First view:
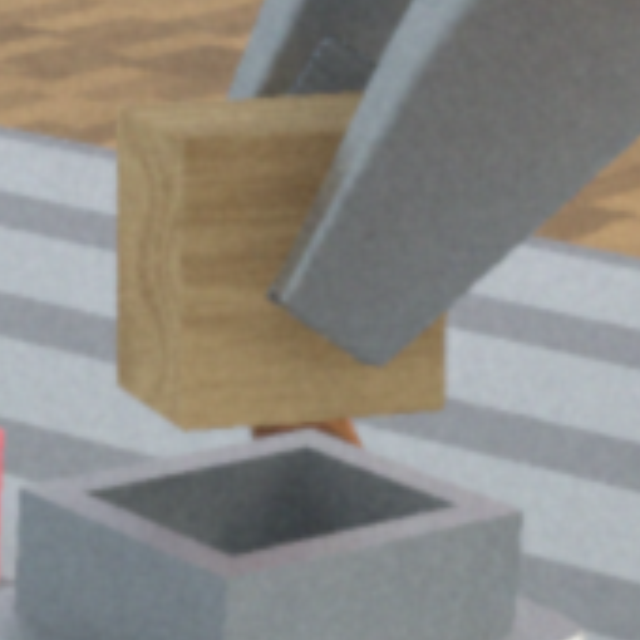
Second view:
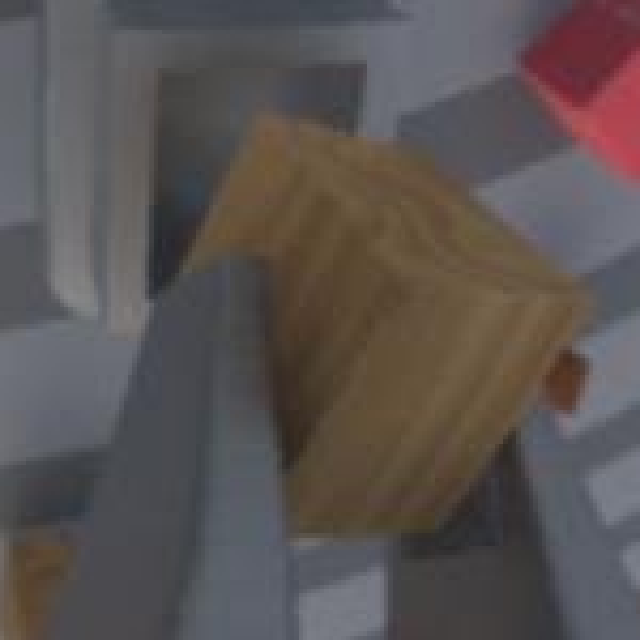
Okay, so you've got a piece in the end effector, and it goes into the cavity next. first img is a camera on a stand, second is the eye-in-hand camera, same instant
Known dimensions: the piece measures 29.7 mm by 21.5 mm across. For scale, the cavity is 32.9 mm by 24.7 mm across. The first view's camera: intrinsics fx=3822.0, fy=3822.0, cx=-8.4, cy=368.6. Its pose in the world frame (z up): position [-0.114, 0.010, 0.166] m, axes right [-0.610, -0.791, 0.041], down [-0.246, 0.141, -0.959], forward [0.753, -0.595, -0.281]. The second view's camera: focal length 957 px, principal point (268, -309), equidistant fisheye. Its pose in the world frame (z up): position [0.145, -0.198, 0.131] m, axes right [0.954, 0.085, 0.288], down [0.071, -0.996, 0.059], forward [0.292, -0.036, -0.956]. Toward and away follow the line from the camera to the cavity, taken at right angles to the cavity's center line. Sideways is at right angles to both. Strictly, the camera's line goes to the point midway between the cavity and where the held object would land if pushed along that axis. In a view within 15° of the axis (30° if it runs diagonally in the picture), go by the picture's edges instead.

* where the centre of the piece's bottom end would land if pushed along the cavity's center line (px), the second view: (258, 192)
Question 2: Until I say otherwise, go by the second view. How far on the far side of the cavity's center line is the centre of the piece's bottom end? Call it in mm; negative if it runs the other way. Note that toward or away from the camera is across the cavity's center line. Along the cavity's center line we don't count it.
0.7
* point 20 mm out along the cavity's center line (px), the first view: (282, 322)
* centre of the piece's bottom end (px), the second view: (286, 243)
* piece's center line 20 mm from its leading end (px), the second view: (367, 354)
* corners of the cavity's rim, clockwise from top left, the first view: (82, 492), (307, 446), (459, 505), (232, 556)
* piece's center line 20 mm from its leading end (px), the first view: (280, 217)
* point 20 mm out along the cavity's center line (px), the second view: (309, 287)
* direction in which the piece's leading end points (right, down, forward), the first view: [0.01, 0.97, 0.23]
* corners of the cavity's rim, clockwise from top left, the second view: (157, 71), (367, 61), (336, 282), (146, 301)
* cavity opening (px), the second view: (254, 188)
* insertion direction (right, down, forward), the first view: [-0.04, 0.96, 0.28]
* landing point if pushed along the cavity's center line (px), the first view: (271, 497)
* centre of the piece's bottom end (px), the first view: (278, 399)
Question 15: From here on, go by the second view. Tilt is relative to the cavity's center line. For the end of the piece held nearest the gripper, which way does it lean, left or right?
right
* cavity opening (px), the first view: (271, 498)
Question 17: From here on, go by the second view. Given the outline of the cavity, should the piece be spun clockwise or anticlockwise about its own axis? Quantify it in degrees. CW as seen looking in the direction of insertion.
anticlockwise, 21 degrees
